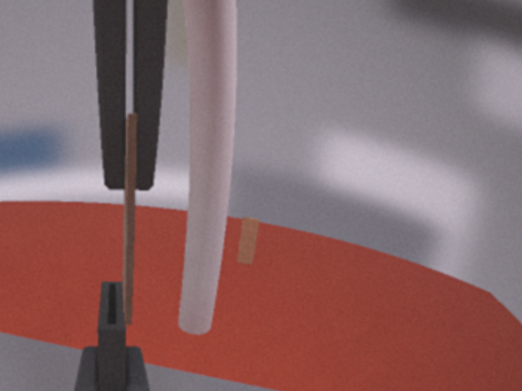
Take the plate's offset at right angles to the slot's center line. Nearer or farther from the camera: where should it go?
farther

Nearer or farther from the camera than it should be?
nearer

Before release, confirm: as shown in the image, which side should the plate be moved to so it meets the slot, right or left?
Left

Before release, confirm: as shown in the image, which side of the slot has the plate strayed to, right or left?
Right
